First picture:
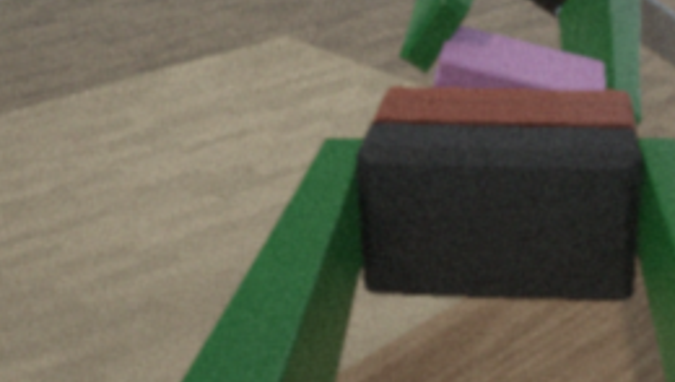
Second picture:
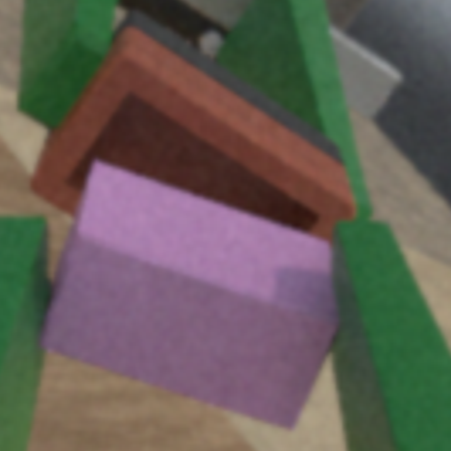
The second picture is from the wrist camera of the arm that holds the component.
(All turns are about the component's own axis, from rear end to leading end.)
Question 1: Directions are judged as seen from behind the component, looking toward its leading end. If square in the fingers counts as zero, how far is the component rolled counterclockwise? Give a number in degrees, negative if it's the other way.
-19

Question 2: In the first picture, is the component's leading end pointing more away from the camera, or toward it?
toward

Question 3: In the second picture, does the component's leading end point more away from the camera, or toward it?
away

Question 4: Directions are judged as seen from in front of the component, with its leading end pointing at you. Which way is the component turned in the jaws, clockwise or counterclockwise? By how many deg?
19° counterclockwise

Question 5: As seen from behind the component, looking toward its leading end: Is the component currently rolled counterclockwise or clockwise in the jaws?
clockwise
